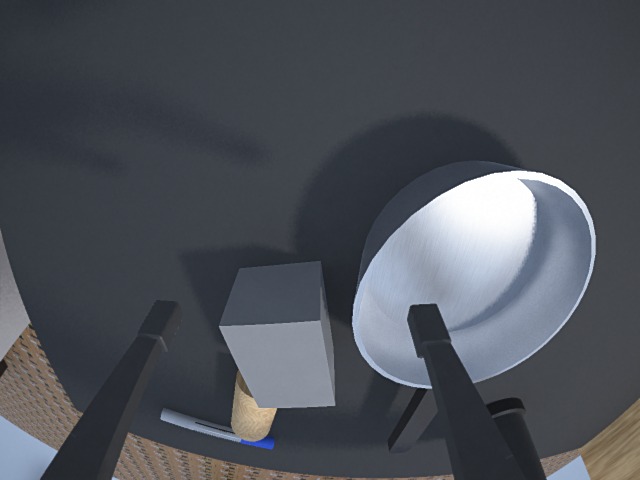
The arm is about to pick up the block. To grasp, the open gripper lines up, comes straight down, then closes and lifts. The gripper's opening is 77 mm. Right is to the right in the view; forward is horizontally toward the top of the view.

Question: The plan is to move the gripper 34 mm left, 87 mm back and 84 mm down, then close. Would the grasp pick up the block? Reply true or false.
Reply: false

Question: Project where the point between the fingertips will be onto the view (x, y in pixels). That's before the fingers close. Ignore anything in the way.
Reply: (259, 321)

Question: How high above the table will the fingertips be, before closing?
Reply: 12 mm

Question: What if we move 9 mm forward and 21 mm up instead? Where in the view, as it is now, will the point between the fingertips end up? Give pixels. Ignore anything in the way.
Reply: (283, 343)

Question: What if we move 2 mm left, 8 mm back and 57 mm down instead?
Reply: (297, 245)

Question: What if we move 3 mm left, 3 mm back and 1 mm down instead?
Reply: (284, 317)

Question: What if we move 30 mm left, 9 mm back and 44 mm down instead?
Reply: (236, 260)

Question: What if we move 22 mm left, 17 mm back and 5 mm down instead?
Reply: (237, 335)

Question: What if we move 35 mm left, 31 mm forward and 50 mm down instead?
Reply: (216, 174)

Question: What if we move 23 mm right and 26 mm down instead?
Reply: (354, 268)

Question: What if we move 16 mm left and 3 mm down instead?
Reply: (244, 306)
